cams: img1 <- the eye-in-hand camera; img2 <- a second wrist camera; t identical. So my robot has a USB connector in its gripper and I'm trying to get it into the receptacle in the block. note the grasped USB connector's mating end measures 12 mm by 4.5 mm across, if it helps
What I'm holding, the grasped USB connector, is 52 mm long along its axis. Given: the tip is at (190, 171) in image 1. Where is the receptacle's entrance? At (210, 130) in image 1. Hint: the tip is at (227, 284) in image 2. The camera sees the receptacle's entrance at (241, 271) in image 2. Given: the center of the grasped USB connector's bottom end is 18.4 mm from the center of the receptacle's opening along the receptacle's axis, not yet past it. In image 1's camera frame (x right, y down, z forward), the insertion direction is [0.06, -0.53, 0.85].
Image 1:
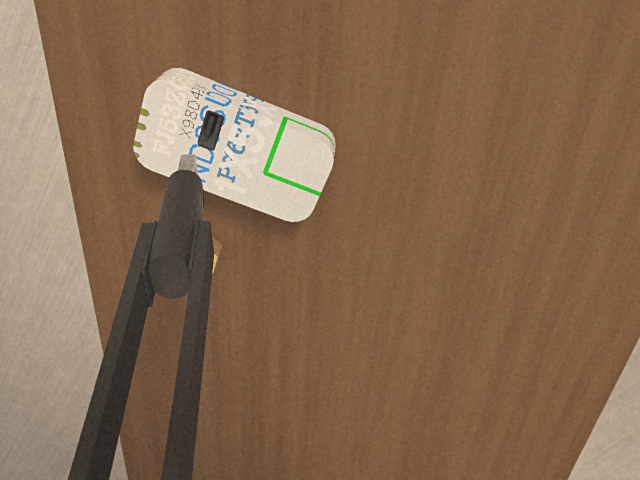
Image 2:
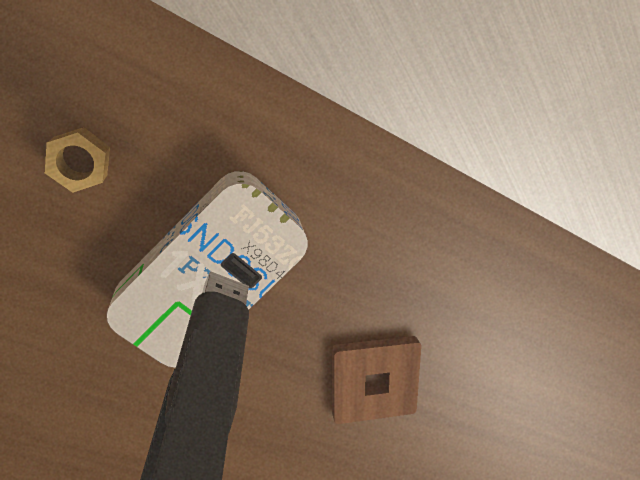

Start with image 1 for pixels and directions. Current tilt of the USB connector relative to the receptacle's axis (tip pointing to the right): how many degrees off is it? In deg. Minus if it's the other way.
-9
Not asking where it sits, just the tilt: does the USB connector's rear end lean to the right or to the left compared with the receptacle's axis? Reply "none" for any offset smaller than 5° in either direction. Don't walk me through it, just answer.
right
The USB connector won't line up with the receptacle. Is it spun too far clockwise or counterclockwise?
It's spun 20° too far counterclockwise.
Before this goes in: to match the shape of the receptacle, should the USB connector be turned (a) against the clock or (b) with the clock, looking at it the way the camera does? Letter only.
b
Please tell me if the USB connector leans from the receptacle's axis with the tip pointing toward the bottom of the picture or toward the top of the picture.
up
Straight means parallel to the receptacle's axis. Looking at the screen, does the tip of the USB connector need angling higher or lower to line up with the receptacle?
Lower
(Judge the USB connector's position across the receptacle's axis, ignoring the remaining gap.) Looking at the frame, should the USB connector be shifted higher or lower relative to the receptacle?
Higher
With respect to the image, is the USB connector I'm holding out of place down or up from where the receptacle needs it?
down
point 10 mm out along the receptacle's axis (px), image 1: (203, 142)
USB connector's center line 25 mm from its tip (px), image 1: (182, 215)
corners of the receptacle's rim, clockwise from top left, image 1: (208, 111), (222, 117), (212, 149), (199, 143)
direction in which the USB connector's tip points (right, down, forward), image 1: [-0.11, -0.60, 0.80]
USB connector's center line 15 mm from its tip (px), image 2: (220, 315)
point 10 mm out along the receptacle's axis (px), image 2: (243, 284)
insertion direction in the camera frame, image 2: [-0.19, -0.38, 0.91]
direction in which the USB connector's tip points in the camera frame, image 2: [-0.05, -0.49, 0.87]
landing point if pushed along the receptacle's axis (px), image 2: (225, 258)
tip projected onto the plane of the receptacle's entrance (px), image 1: (205, 148)
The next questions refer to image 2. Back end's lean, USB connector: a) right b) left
b
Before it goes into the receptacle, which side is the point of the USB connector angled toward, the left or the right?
It's angled toward the right.
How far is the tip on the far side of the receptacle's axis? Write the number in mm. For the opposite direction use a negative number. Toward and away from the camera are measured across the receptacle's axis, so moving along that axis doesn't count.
-5.1
